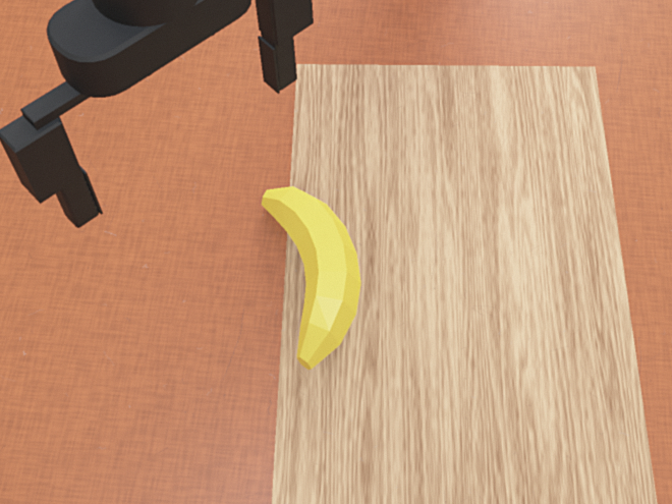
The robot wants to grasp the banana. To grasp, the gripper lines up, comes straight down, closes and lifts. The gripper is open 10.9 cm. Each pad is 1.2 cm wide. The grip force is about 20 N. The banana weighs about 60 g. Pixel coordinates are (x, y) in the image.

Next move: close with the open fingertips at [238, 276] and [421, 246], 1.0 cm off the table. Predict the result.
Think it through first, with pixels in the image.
Way in: clear.
The fingers overlap it by 1.7 cm from their tips.
Width at the pads: 3.2 cm
Once gripped, the pads press on it about 5° from head-on.
Weight: about 60 g
Center of mass: [319, 262], 0.7 cm horizontally from the middle of where it's gripped
The pads can hold that.
Answer: It's held firmly, and lifts cleanly.
